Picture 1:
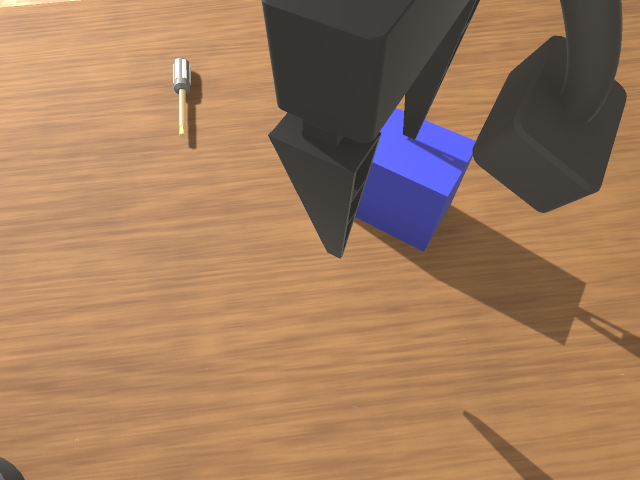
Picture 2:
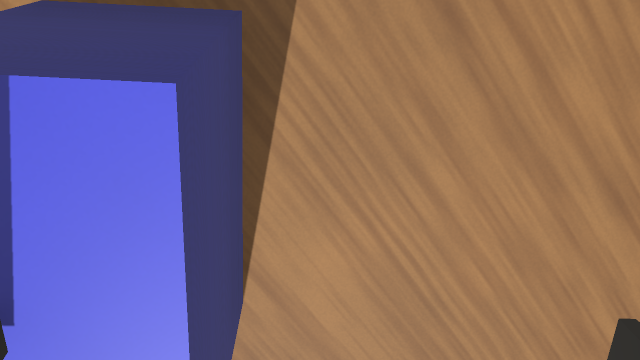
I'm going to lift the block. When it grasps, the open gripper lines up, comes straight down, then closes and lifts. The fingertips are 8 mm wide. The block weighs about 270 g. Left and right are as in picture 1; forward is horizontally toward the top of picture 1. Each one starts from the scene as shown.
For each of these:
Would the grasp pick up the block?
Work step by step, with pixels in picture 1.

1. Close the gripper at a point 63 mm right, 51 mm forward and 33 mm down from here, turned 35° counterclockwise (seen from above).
Open fingertips: (440, 108) and (472, 211)
Their height above the table: 41 mm
Way in: clear.
The fingers overlap it by 30 mm from their tips.
They only catch its edge, so the first finger pushes it aside.
Answer: No.

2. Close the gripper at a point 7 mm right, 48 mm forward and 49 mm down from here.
Open fingertips: (344, 222) and (401, 133)
Their height above the table: 25 mm
Way in: clear.
The fingers overlap it by 47 mm from their tips.
Width at the pads: 48 mm
Once gripped, the pads press on it head-on.
Weight: about 270 g
Center of mass: (393, 175), 15 mm horizontally from the middle of where it's gripped
The pads can hold that.
Answer: Yes.

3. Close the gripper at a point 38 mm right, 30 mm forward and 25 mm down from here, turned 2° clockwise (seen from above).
Open fingertips: (392, 224) and (454, 129)
Their height above the table: 49 mm
Way in: clear.
The fingers overlap it by 22 mm from their tips.
Width at the pads: 48 mm
Once gripped, the pads press on it head-on.
Weight: about 270 g
Center of mass: (393, 175), 21 mm horizontally from the middle of where it's gripped
The pads can hold that.
Answer: Yes.
